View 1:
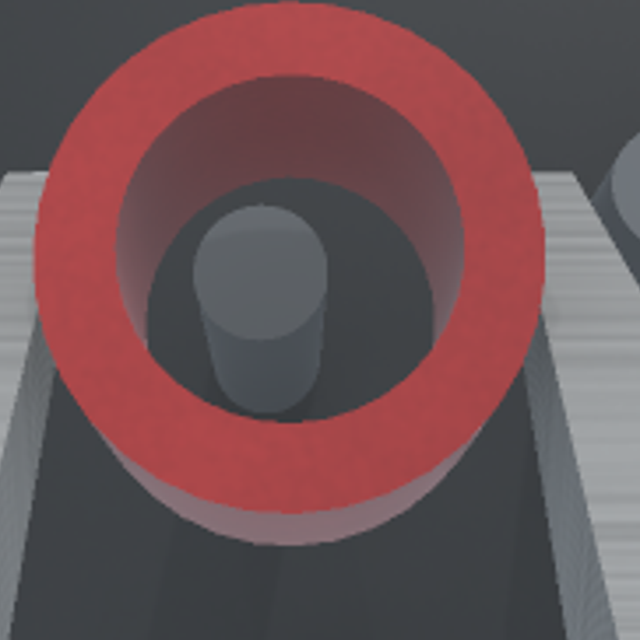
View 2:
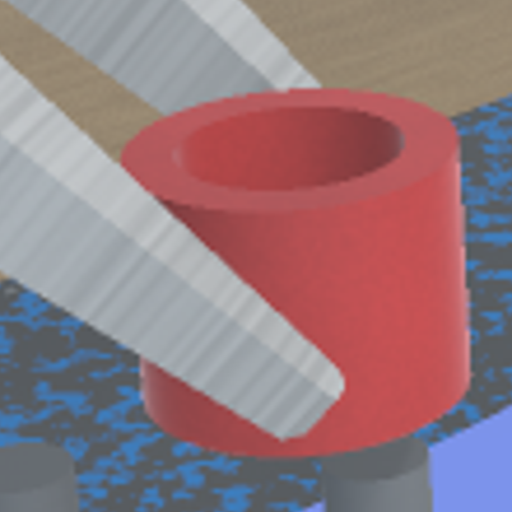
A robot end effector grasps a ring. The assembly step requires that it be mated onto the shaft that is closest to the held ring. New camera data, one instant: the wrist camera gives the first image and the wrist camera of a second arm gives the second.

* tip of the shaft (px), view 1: (260, 271)
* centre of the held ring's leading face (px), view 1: (290, 318)
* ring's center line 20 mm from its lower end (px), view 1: (290, 248)
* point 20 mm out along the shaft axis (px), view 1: (255, 200)
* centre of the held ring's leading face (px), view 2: (308, 385)
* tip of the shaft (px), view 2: (374, 455)
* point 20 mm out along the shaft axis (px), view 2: (359, 243)
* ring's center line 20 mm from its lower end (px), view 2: (292, 167)
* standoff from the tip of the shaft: 7.5 mm
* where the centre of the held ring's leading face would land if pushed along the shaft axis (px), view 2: (315, 463)
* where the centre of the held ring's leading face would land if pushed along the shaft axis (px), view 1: (290, 339)

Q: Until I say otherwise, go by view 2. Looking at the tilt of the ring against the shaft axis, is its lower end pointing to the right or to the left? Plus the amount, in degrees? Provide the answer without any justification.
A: 0°

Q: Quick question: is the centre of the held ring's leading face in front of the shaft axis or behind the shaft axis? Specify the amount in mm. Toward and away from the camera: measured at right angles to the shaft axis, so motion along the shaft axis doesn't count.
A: in front, 0.5 mm

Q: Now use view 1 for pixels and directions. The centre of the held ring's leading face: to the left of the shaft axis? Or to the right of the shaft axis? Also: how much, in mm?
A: right, 2.2 mm

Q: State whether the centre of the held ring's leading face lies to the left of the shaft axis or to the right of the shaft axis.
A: right

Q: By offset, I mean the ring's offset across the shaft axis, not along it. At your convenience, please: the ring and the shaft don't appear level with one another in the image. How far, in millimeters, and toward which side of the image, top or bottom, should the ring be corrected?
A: Toward the top, 4.6 mm
